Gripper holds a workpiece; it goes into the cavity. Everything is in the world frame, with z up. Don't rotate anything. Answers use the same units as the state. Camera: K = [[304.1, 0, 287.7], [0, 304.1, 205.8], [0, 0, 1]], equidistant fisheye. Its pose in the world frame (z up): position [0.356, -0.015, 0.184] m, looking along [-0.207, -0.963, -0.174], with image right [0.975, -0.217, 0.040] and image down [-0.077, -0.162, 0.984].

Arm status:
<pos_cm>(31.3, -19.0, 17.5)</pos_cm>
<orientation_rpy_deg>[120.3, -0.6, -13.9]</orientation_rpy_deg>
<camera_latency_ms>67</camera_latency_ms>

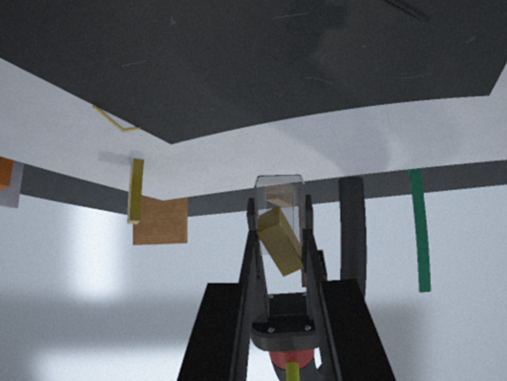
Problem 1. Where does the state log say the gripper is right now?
(31.3, -19.0, 17.5)
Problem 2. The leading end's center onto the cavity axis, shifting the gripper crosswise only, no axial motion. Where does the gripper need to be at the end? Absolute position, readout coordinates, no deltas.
(31.4, -18.7, 17.0)
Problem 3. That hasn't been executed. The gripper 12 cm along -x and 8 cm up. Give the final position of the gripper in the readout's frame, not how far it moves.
(19.3, -19.0, 25.5)
